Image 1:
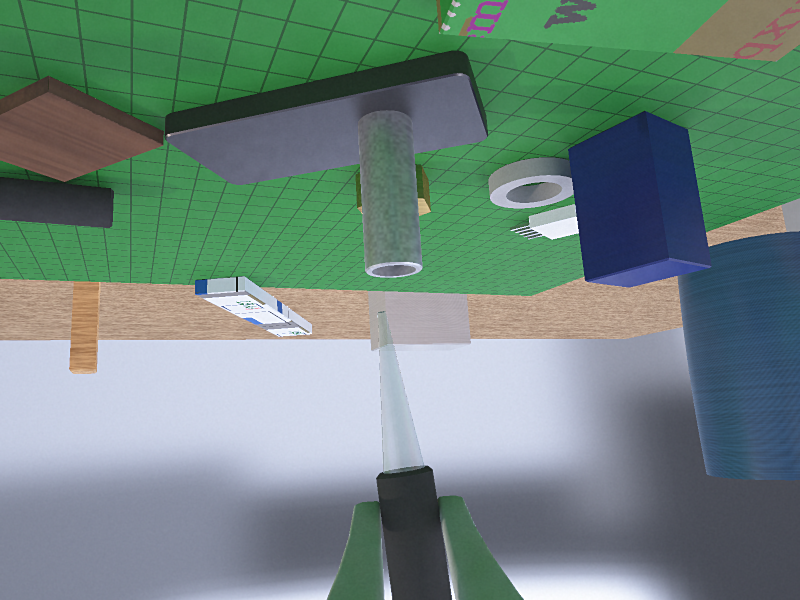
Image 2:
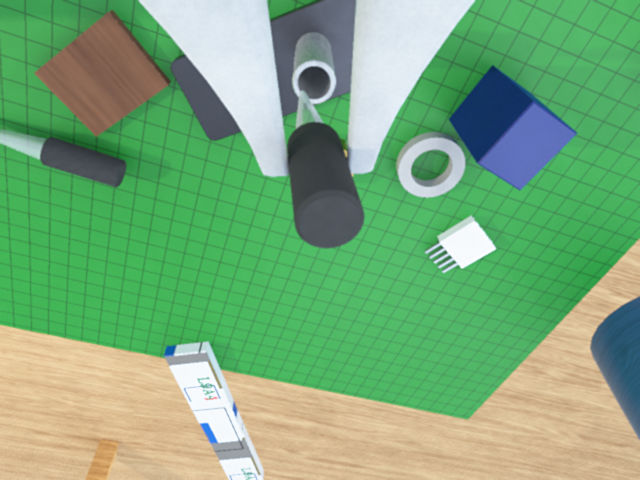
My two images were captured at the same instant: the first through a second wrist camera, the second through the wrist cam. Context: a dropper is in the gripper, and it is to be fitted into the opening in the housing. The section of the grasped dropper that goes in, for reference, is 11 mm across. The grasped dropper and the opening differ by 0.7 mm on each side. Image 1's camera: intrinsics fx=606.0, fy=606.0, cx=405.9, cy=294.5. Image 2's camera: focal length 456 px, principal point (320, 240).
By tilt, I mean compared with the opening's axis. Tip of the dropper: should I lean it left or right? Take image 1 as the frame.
Right.
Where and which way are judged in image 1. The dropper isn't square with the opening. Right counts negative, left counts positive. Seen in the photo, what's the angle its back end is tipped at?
-5°
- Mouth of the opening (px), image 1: (394, 270)
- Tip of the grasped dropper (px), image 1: (381, 312)
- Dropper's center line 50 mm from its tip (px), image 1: (408, 500)
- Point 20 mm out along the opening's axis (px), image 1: (398, 342)
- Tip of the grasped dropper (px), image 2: (302, 93)
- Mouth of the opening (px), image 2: (314, 83)
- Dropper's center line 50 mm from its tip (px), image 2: (316, 159)
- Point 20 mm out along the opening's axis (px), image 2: (314, 102)
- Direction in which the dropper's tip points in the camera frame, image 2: [-0.10, -0.60, 0.80]
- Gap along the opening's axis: 11.5 mm
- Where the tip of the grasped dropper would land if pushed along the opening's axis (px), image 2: (303, 83)
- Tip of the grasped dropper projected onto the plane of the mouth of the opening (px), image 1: (379, 271)
